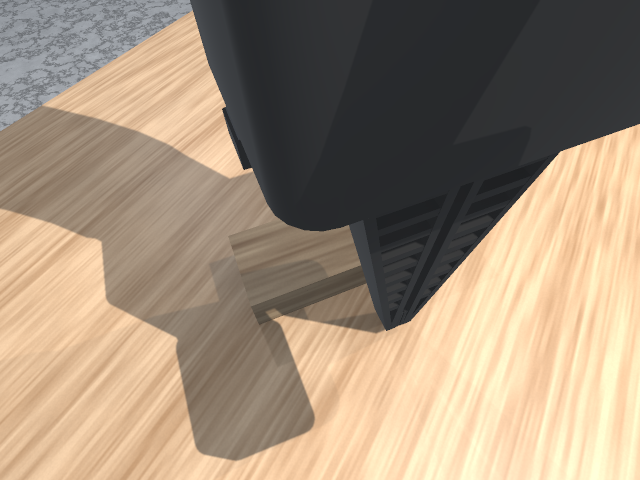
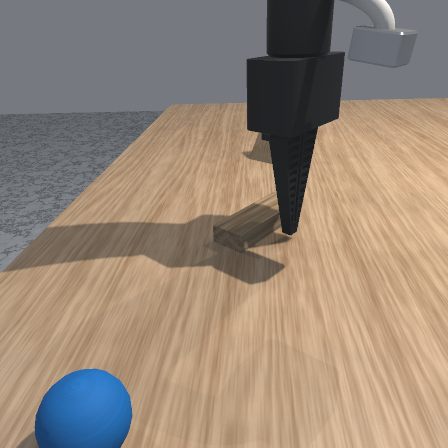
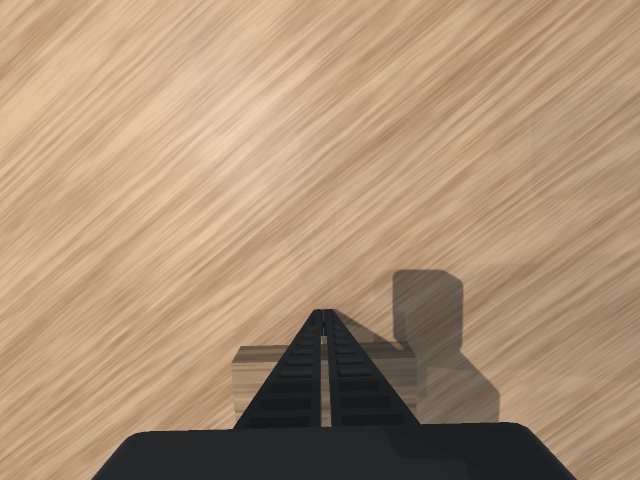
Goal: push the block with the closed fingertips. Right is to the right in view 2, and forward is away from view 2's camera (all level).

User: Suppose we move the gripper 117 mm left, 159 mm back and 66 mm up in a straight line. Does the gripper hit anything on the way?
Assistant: No
